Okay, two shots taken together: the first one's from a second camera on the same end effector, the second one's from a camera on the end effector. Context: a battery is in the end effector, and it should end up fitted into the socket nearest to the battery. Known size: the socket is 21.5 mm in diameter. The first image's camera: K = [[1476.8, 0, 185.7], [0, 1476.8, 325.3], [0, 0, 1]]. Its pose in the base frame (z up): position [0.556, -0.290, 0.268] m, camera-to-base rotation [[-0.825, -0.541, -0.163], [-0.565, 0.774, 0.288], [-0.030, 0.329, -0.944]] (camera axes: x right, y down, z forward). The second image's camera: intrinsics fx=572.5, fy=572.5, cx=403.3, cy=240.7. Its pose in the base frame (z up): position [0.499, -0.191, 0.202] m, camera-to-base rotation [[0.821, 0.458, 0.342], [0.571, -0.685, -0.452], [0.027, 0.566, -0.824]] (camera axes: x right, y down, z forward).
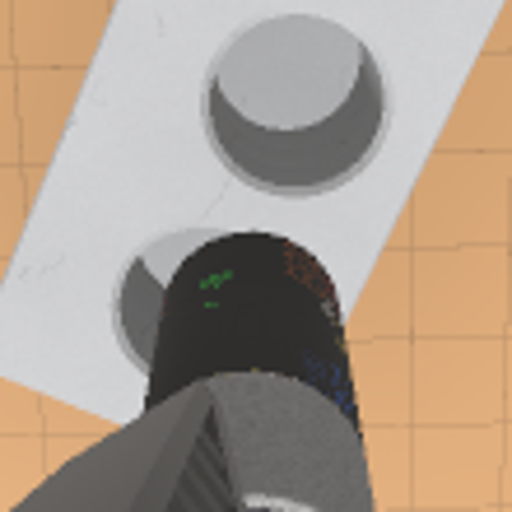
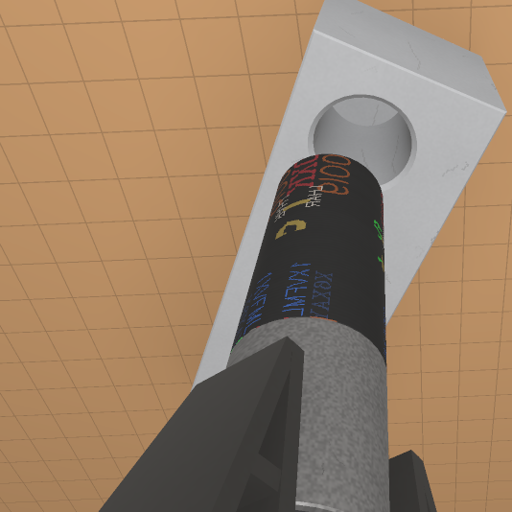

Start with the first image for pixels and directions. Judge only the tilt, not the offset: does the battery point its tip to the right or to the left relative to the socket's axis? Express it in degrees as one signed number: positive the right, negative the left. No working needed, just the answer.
1
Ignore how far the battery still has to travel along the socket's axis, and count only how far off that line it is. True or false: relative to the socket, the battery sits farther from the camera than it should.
False
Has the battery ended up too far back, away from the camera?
No
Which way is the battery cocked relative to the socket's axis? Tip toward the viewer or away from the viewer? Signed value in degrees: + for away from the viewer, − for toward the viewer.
0
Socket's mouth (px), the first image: (202, 310)
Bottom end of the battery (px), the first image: (250, 316)
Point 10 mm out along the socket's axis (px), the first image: (200, 336)
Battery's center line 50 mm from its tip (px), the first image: (249, 503)
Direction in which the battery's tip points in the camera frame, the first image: [0.04, -0.33, 0.94]
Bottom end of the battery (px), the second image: (330, 200)
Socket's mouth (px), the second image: (362, 147)
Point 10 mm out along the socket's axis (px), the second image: (361, 168)
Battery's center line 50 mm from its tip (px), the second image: (304, 402)
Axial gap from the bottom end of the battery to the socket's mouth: 1.5 cm
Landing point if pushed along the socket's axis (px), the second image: (335, 165)
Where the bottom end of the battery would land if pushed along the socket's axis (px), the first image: (249, 277)
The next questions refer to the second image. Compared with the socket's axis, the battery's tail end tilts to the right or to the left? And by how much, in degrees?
Right, 1 deg
